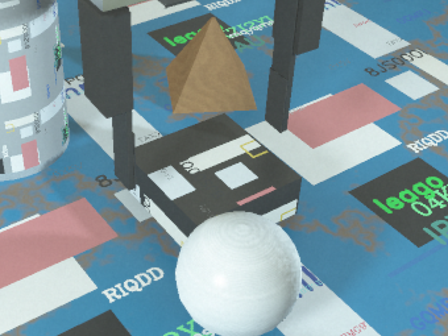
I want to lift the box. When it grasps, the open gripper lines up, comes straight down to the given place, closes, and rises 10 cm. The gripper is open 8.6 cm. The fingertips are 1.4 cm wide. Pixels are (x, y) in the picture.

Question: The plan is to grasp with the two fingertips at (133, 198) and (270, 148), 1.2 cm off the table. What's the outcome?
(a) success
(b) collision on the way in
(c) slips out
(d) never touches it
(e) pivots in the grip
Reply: a
